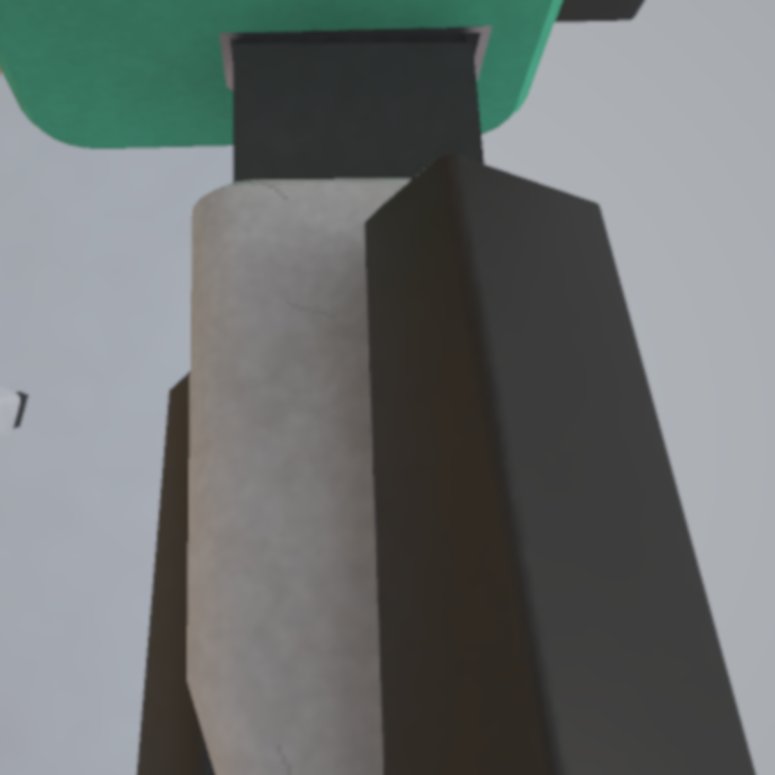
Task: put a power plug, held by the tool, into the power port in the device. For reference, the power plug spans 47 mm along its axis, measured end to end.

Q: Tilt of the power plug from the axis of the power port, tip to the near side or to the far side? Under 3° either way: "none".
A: Far side
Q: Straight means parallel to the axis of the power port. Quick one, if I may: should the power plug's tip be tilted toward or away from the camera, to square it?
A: Toward
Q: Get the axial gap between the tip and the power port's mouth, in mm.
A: 0 mm
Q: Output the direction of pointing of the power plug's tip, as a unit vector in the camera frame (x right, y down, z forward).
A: [-0.03, -0.95, 0.31]
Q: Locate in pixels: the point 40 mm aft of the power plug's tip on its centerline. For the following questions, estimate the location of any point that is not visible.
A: (377, 662)
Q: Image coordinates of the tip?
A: (349, 79)
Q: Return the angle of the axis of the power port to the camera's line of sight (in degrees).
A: 56°
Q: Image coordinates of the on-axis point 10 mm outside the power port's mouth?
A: (359, 204)
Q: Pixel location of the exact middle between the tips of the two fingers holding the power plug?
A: (345, 299)
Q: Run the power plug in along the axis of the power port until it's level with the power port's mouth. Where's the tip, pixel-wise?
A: (349, 73)
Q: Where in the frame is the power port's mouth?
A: (353, 73)
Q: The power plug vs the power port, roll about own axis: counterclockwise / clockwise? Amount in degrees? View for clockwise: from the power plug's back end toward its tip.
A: Clockwise, 1°
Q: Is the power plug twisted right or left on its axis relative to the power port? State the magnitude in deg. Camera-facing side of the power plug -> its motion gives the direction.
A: Right, 1°
